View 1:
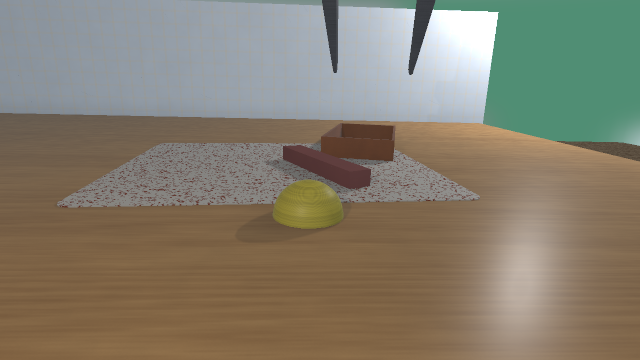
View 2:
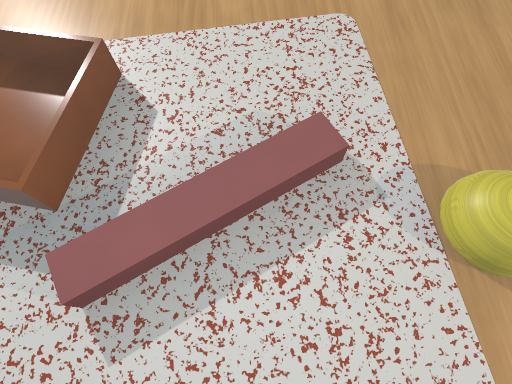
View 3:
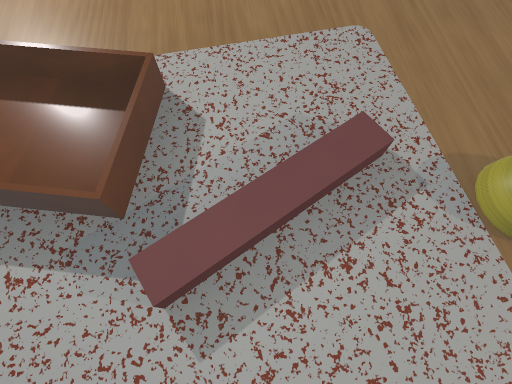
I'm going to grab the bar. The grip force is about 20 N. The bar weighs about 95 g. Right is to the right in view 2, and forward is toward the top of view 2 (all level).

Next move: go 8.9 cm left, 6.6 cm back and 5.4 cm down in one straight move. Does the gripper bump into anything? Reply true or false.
false
